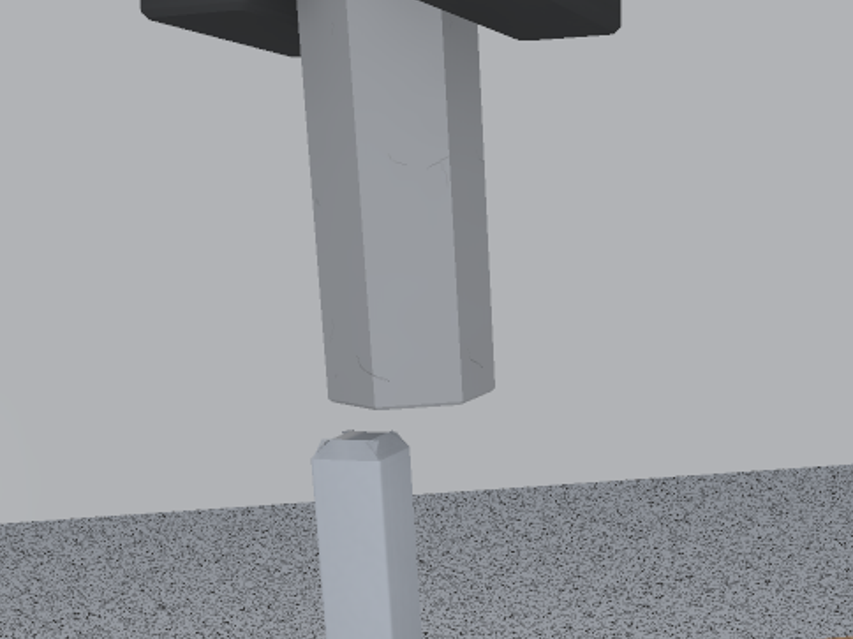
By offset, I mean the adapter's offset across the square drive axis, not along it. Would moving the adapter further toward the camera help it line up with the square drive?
Yes
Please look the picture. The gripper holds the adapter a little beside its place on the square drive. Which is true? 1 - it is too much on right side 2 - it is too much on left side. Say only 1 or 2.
1
